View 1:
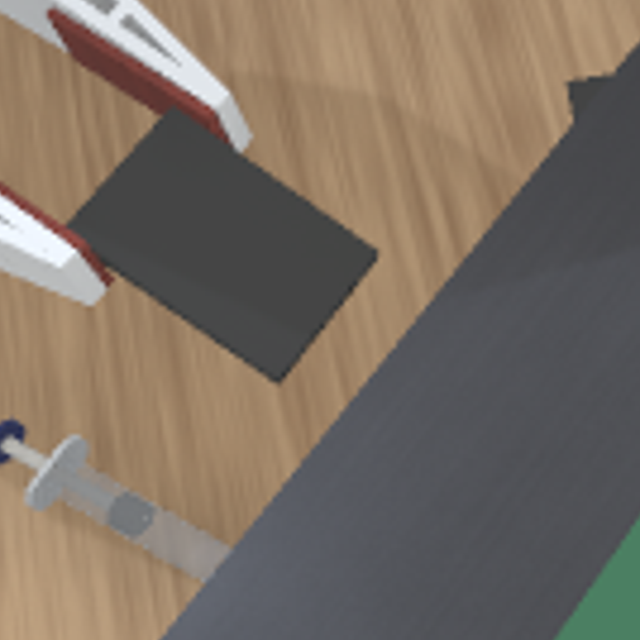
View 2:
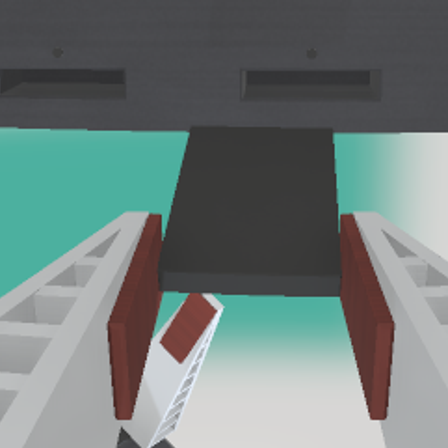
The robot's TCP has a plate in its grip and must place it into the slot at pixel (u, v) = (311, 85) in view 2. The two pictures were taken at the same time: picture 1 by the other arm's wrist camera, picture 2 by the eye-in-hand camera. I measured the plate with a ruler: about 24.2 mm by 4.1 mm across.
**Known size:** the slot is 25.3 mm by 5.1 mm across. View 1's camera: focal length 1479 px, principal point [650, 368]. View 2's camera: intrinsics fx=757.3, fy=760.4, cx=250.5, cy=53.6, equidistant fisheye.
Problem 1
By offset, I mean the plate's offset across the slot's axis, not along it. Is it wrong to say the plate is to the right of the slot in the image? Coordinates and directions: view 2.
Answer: Yes
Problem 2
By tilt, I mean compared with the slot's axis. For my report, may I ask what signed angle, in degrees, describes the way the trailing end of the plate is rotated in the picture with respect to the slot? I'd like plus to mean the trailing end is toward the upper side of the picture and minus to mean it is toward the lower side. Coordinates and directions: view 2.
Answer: -18°
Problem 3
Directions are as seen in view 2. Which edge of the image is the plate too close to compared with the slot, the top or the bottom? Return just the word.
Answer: bottom
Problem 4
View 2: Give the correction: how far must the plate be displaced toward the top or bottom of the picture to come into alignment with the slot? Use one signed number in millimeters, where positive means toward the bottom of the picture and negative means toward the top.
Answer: -6.9 mm
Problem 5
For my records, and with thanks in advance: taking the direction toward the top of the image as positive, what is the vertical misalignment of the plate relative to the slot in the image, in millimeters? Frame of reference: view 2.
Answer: -6.9 mm
